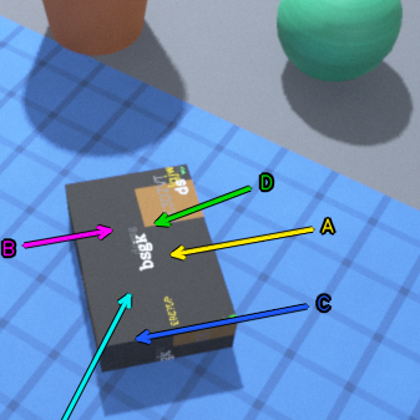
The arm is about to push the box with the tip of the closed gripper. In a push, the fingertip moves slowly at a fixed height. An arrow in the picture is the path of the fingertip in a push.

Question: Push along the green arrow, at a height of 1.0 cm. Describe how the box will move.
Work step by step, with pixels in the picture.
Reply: The push goes from [249, 188] to [157, 223].
In the picture, it goes mostly left.
The center of mass is at [146, 263].
The push's line passes above the center of mass.
Pushing left, above the center of mass, turns it counterclockwise.
Answer: It slides, and turns counterclockwise by about 30° (seen from above).
